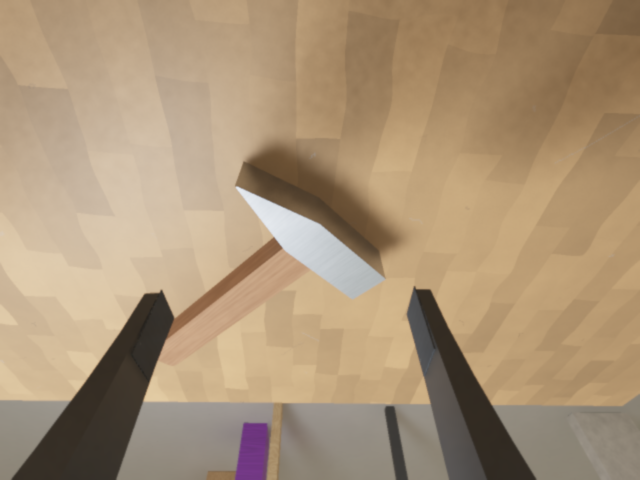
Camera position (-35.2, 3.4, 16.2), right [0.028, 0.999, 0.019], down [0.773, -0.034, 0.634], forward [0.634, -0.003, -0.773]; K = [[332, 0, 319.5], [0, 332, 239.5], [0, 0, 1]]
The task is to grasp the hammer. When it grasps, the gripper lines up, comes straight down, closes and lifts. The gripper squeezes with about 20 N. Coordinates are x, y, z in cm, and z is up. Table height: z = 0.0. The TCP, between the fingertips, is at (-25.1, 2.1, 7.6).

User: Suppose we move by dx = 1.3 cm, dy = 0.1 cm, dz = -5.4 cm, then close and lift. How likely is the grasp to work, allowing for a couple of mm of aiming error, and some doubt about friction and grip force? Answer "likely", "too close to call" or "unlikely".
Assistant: likely

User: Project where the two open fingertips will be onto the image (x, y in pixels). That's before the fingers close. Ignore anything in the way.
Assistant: (211, 241) and (384, 239)
